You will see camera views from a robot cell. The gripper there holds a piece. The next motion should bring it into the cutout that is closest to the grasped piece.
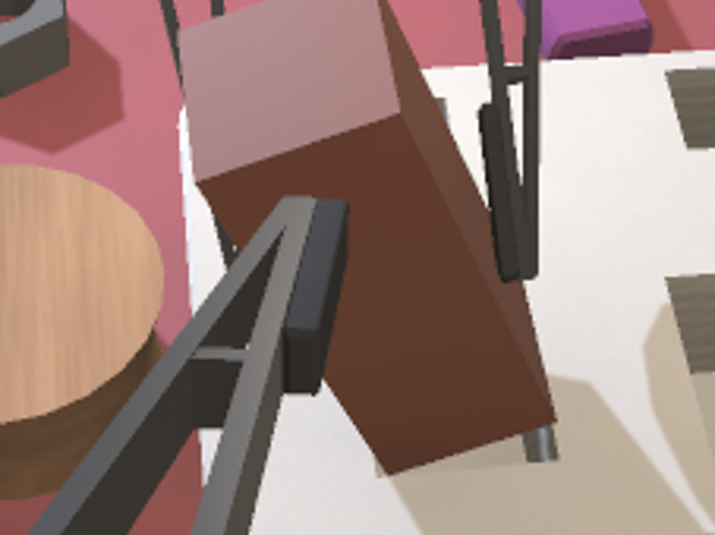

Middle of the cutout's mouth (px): (455, 394)
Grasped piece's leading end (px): (457, 377)
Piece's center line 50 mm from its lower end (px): (344, 177)
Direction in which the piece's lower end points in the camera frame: [0.28, 0.58, 0.77]
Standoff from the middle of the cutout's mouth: 5 mm
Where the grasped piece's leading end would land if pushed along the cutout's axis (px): (456, 396)
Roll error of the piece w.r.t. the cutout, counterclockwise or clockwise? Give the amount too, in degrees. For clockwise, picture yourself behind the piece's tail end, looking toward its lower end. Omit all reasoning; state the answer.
Counterclockwise, 1.5 deg
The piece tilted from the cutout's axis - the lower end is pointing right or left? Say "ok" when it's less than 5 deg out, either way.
Right
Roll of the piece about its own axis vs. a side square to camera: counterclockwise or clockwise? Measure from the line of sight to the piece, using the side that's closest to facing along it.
Clockwise
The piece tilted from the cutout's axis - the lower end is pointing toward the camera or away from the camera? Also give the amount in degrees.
Away, 4.4 deg
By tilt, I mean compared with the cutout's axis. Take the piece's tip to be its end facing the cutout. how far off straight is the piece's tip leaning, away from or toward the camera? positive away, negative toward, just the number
+4.4°
